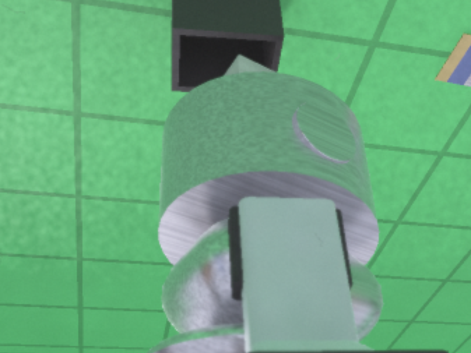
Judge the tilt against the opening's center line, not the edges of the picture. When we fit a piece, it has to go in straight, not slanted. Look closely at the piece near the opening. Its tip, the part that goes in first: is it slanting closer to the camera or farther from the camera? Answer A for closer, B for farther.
B
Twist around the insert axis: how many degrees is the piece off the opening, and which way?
25°, clockwise
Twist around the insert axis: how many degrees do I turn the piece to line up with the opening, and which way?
25°, counterclockwise
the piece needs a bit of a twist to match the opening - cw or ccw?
ccw
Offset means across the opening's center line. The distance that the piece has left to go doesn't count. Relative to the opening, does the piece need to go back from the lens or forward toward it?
Forward toward the lens, 1 mm.
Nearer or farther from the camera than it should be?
farther
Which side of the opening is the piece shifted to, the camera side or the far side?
The far side, 1 mm.
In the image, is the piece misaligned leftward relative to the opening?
No
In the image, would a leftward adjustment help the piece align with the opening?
Yes
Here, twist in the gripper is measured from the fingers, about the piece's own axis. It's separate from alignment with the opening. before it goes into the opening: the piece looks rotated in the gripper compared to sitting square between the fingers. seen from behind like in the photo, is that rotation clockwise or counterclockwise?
clockwise
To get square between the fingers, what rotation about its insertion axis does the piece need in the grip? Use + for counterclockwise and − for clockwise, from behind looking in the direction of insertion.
24°
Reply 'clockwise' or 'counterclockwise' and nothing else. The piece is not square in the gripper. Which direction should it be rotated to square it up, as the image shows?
counterclockwise
